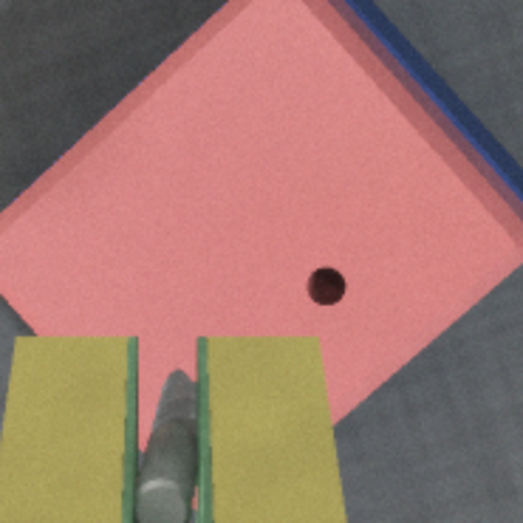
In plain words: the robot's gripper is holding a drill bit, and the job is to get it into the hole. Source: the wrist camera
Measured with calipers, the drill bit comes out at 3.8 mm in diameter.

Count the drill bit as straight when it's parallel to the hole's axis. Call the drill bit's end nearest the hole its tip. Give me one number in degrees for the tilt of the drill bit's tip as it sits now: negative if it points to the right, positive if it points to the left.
+7°
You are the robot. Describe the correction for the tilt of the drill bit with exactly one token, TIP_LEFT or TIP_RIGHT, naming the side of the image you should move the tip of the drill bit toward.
TIP_RIGHT
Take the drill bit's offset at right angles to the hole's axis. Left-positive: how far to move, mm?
-5.4 mm
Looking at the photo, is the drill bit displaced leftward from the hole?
Yes
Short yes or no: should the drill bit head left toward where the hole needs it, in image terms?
No
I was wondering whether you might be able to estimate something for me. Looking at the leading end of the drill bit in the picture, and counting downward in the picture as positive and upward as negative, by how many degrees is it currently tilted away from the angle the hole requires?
+3°
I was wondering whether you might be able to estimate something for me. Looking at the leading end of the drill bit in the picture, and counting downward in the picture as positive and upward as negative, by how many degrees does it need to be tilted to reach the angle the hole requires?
-3°
